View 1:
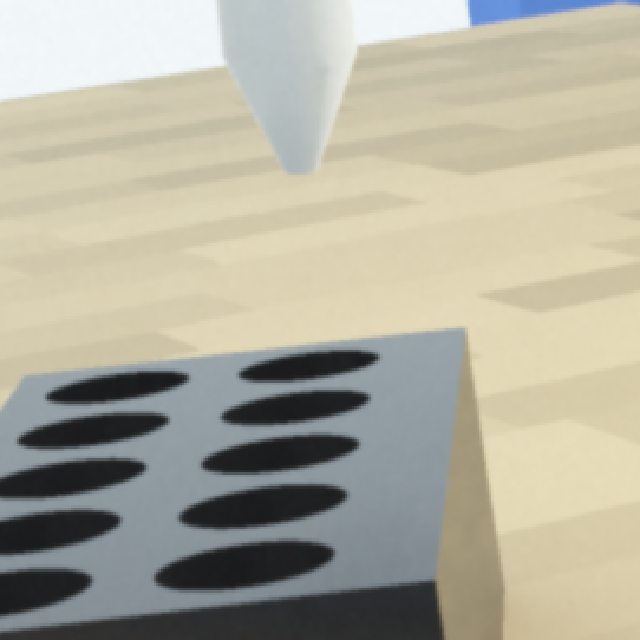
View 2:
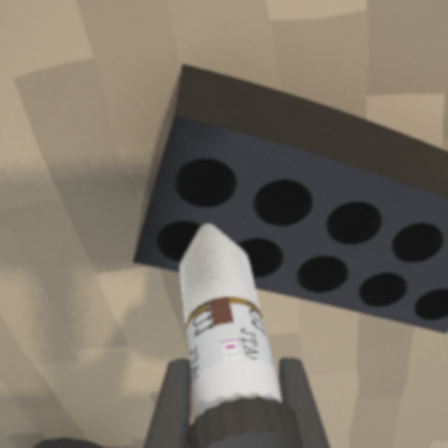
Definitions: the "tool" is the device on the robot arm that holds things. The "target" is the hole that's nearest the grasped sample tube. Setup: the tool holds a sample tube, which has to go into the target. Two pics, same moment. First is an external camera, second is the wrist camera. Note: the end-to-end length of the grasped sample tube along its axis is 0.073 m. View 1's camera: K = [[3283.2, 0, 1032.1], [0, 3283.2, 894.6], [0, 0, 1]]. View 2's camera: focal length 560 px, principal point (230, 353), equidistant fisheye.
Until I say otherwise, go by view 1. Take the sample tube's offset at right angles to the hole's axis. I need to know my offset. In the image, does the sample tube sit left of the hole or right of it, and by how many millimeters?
Right of it, 3 mm

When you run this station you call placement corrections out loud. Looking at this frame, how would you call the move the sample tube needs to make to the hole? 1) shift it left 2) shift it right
1

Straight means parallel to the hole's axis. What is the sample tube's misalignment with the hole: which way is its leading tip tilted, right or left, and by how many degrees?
Left, 4 degrees

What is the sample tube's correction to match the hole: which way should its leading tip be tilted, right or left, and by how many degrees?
Right, 4 degrees

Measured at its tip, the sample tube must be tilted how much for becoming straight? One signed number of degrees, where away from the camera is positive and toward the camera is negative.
-7°
